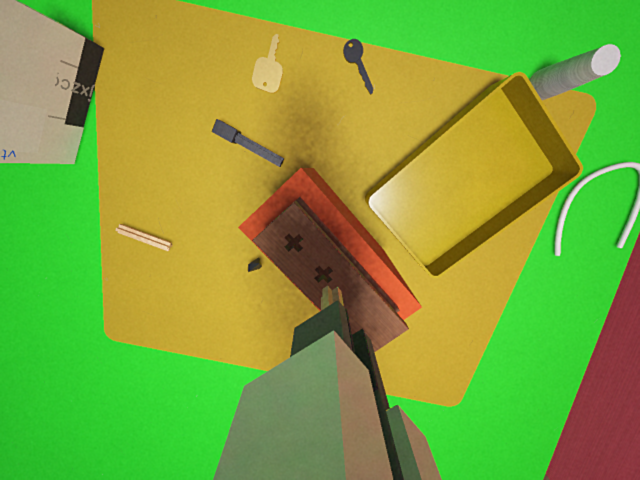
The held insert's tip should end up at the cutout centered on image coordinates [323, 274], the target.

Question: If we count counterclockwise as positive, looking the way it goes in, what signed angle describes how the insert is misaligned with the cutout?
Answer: -5°
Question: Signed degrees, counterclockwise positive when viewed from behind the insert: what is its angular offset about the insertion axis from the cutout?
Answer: -5
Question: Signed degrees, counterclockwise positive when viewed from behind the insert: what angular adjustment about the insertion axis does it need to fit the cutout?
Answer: +5
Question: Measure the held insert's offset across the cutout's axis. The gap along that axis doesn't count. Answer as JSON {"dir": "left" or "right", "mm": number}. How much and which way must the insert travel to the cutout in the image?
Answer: {"dir": "left", "mm": 4.2}
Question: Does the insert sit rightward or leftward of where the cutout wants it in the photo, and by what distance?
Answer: Rightward, 4.2 mm
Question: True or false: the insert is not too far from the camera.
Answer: False
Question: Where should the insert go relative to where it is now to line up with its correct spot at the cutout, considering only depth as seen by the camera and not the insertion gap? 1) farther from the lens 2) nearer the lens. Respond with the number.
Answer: 2
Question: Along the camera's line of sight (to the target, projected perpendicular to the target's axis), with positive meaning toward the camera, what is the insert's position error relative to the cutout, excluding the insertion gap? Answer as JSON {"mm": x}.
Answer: {"mm": -7.1}
